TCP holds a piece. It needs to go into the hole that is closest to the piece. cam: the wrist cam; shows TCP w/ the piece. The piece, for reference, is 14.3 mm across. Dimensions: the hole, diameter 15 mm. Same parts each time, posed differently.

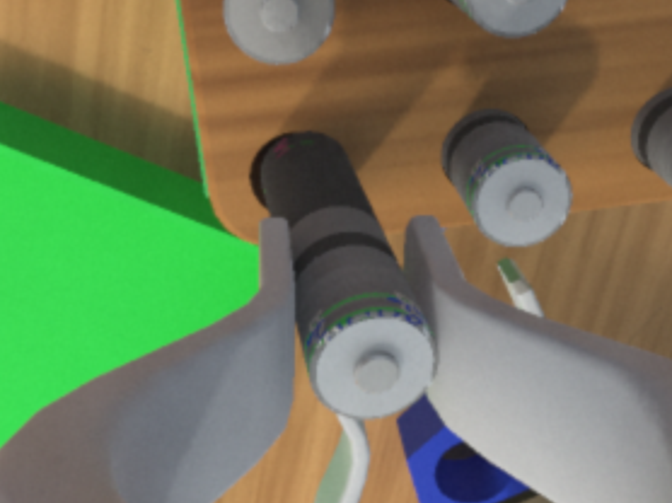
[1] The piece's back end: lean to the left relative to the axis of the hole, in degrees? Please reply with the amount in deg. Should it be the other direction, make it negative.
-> -4
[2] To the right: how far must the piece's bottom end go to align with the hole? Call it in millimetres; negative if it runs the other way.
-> -2
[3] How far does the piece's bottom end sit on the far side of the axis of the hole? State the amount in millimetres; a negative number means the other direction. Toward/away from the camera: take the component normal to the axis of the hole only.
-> -1
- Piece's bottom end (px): (305, 171)

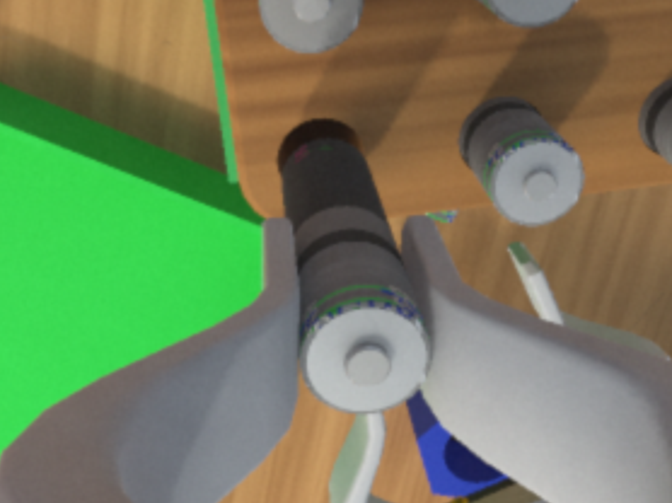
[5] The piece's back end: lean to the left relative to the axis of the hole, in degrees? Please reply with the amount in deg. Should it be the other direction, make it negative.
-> 0
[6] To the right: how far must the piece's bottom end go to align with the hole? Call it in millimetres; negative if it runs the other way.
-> 0
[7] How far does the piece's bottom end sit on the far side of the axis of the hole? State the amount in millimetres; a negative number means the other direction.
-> 0
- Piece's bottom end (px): (325, 179)

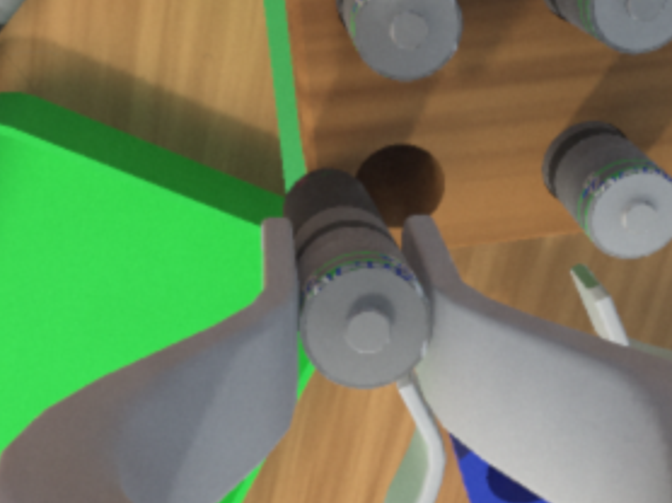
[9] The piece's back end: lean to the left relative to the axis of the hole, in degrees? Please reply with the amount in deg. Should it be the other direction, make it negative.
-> -3
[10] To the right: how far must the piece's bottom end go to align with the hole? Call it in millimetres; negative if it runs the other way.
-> +12
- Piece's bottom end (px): (326, 211)

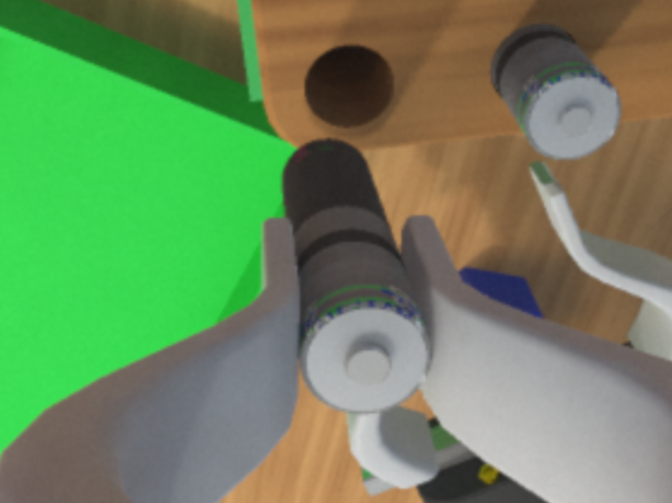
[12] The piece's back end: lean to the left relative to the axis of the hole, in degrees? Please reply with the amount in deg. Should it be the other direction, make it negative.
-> -2
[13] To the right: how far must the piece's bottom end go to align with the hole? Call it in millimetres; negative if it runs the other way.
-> +7
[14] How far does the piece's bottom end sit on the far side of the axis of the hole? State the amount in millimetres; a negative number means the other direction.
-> +10
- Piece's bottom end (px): (325, 179)

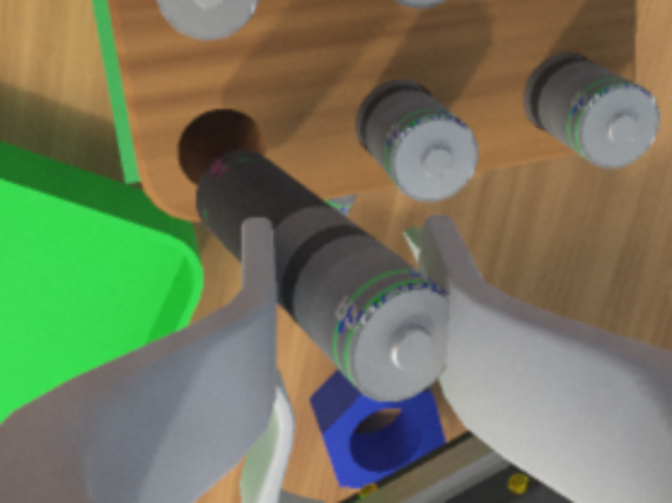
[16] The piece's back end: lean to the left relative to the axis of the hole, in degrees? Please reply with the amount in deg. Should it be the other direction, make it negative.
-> -14
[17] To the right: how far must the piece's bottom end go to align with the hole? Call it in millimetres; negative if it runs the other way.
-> 0
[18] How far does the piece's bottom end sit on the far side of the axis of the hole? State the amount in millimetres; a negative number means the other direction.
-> +3
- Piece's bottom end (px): (237, 193)

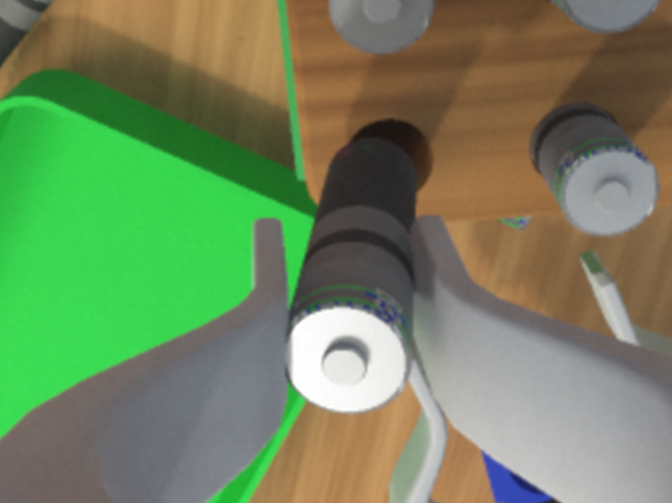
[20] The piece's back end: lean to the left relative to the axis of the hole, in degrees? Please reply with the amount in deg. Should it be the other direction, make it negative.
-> +6
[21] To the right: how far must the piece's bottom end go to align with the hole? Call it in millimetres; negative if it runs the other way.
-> +3
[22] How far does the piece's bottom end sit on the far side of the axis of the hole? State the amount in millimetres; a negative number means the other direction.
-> -1
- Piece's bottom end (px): (371, 178)

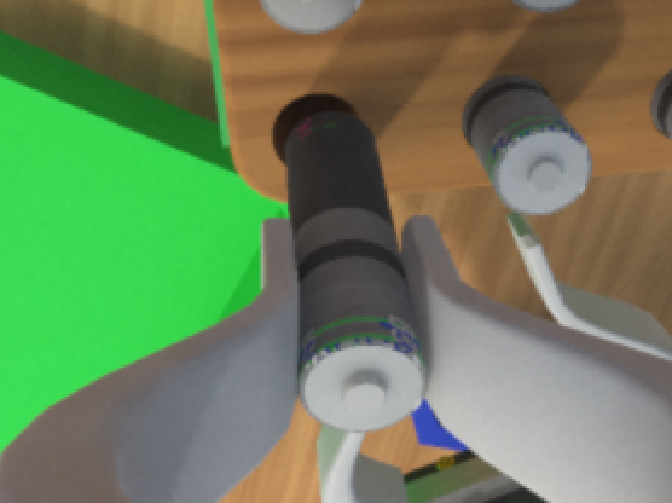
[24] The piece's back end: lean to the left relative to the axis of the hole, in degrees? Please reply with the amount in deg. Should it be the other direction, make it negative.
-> +1
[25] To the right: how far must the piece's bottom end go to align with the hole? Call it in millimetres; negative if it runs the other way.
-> -2
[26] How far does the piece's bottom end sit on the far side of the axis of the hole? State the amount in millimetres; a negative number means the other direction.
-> +1
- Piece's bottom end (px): (330, 149)

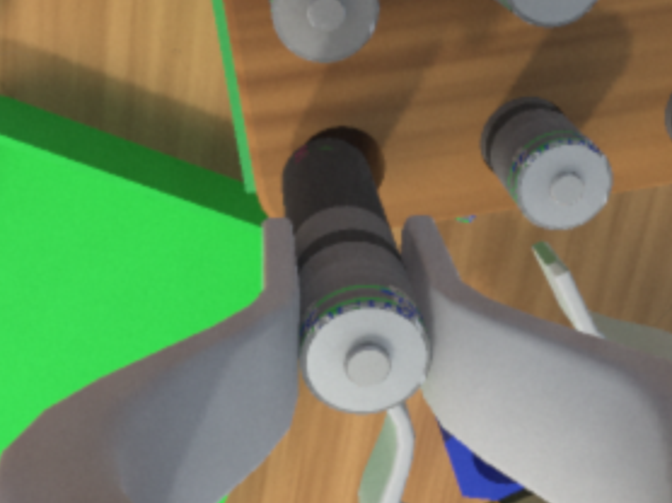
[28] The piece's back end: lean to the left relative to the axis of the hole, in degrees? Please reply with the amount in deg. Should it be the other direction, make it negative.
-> 0
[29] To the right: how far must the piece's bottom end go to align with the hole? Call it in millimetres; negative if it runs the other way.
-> +3
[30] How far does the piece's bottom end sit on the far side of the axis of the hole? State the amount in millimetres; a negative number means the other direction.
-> -1
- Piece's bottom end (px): (325, 179)
